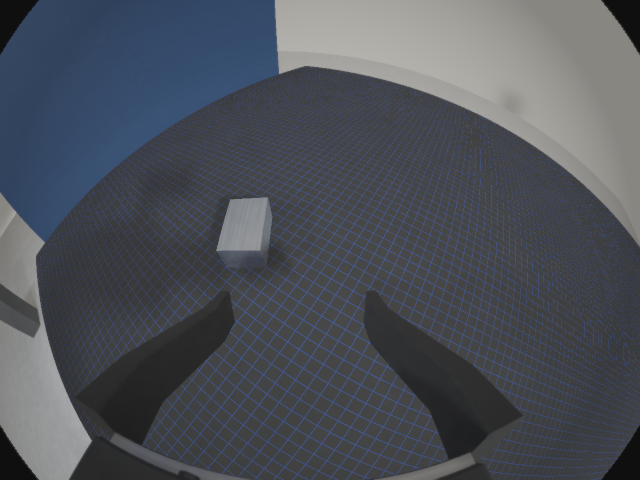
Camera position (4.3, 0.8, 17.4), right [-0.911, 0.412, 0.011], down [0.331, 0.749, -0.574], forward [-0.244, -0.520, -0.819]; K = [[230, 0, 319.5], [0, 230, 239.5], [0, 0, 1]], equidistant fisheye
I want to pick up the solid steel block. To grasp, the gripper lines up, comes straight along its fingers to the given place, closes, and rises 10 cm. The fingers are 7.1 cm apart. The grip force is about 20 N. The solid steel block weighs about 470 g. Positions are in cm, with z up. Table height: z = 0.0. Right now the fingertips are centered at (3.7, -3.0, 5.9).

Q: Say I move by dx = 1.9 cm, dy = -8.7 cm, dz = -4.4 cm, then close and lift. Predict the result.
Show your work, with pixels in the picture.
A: Open fingertips: (208, 243) and (284, 242)
Their height above the table: 1.5 cm
Way in: clear.
The fingers overlap it by 2.0 cm from their tips.
Width at the pads: 3.7 cm
Once gripped, the pads press on it head-on.
Weight: about 470 g
Center of mass: (247, 231)
The pads can hold that.
Answer: It's held firmly, and lifts cleanly.

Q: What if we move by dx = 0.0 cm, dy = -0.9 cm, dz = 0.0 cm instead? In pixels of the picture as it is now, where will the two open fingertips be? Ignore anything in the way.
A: (228, 293) and (357, 294)

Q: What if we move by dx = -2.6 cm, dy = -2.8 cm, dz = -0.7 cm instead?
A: (264, 256) and (376, 255)

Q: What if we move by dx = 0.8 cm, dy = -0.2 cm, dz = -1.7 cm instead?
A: (227, 316) and (345, 318)

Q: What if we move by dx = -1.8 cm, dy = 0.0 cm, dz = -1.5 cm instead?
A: (267, 305) and (384, 303)

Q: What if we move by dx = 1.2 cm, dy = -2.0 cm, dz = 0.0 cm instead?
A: (206, 283) and (328, 285)

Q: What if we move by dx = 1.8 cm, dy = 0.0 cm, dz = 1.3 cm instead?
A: (193, 309) and (336, 314)

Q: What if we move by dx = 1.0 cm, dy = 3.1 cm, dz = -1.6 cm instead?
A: (241, 369) and (369, 369)

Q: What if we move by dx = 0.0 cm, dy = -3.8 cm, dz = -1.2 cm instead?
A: (225, 262) and (332, 262)
